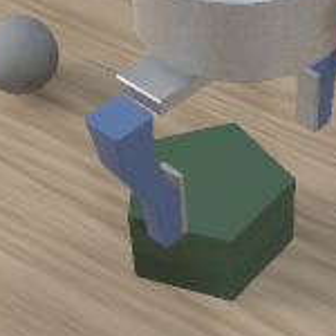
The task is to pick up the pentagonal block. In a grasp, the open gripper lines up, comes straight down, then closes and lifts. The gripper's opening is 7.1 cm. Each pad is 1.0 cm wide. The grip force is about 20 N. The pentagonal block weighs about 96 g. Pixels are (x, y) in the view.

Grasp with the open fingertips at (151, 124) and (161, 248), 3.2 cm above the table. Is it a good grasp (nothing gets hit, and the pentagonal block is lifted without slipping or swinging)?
Yes.
